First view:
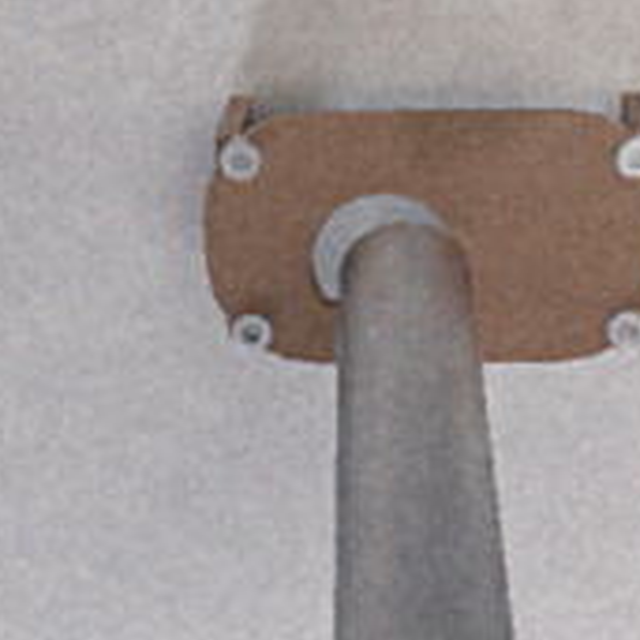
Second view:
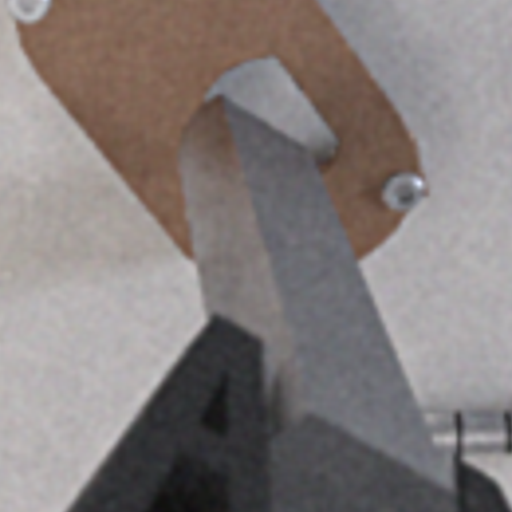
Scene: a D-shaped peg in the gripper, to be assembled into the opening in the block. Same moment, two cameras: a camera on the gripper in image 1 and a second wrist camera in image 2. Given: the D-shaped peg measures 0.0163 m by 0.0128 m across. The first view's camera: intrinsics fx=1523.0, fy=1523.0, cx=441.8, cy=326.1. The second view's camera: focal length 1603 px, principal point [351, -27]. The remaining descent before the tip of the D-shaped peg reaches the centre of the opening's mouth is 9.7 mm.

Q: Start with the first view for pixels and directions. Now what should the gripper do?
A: Tilt the D-shaped peg's rear end 2° left and 9° towards the camera, pivoting on its leading end. Twist it 20° clockwise, as seen from its rear end. Move the D-shaped peg 2.6 mm left and 2.4 mm away from the camera. Then push it straight in.
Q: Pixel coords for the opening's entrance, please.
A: [384, 264]
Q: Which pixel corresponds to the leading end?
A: [404, 278]
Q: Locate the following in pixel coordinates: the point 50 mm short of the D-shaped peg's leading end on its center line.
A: [419, 561]
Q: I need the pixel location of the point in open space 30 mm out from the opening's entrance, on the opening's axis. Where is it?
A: [379, 371]
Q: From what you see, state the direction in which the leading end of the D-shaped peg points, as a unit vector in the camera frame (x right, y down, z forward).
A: [-0.05, -0.57, 0.82]
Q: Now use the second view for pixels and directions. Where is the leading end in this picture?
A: [244, 151]
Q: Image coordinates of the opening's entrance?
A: [271, 126]
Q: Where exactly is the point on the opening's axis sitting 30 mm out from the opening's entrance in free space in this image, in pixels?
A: [272, 237]
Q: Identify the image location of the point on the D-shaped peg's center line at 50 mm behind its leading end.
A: [295, 322]
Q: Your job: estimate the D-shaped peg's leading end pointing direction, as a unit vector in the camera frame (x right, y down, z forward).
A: [-0.16, -0.21, 0.96]
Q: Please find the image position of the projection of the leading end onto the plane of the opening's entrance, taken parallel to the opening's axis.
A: [244, 119]
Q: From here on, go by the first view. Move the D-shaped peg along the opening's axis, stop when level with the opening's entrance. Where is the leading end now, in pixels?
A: [405, 248]
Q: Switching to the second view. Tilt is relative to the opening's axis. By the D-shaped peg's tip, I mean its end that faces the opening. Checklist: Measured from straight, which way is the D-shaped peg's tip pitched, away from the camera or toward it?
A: The tip is pitched 7° away from the camera.
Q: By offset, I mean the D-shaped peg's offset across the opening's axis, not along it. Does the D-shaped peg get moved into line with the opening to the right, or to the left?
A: right
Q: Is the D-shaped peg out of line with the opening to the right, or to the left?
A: left
